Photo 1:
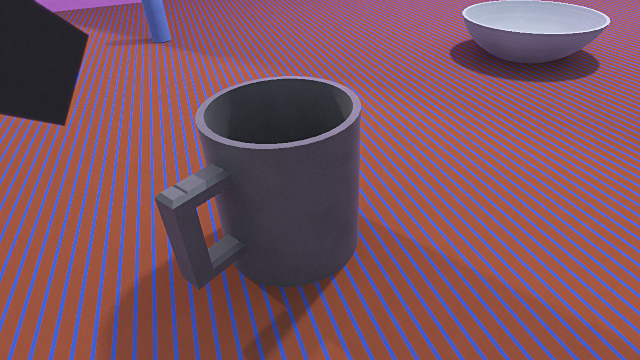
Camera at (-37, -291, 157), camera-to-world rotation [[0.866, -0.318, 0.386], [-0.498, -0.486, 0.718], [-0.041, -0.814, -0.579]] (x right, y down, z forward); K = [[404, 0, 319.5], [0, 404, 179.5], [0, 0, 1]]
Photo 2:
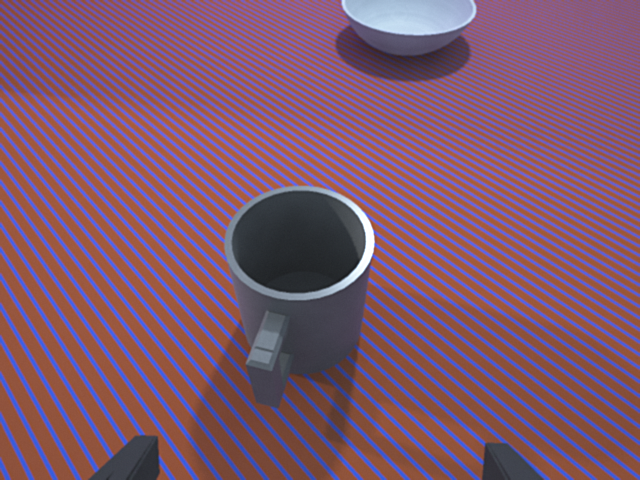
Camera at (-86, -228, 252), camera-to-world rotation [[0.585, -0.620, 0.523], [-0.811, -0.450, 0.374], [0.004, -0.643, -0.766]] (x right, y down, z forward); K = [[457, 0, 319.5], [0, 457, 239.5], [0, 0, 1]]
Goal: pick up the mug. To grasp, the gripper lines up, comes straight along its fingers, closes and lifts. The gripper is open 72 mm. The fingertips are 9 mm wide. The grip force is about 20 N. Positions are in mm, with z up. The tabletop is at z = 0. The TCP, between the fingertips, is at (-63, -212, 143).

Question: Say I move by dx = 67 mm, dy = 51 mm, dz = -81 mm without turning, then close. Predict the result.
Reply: It's held firmly, and lifts cleanly.

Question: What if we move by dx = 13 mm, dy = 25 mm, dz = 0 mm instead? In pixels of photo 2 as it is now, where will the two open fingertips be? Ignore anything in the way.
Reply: (133, 351) and (412, 357)

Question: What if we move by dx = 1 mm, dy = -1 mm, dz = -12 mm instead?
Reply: (177, 466) and (473, 472)
